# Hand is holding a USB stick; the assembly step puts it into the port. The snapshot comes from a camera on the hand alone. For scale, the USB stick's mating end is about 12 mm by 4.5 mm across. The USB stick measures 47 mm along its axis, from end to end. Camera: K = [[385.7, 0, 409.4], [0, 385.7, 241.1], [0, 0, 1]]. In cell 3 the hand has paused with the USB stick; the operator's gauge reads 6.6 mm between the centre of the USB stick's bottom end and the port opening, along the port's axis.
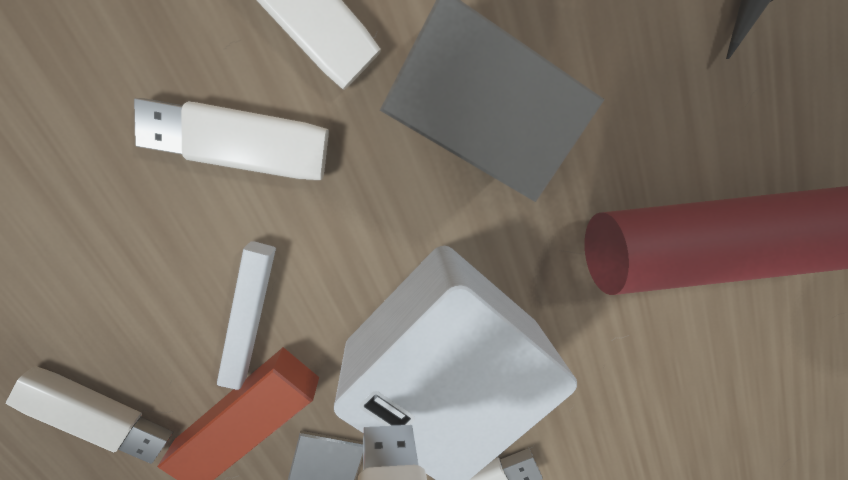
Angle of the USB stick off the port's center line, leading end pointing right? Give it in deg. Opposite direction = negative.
-4

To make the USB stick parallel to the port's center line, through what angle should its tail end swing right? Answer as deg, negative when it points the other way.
-4

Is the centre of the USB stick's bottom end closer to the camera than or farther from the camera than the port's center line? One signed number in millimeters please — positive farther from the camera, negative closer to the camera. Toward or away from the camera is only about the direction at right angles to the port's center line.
-0.1

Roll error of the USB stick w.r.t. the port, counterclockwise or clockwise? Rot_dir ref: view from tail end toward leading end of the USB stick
counterclockwise

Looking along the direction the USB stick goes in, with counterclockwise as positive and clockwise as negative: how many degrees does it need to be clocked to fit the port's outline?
-38°

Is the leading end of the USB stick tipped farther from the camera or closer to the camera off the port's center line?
closer

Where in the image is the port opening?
(387, 412)

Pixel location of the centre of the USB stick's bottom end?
(387, 431)

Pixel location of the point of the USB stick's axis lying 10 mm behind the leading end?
(390, 468)

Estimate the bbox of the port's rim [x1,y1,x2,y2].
[362, 393, 411, 430]

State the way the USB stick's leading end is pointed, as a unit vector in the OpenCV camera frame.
[-0.12, -0.37, 0.92]

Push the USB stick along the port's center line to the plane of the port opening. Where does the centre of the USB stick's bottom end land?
(387, 412)
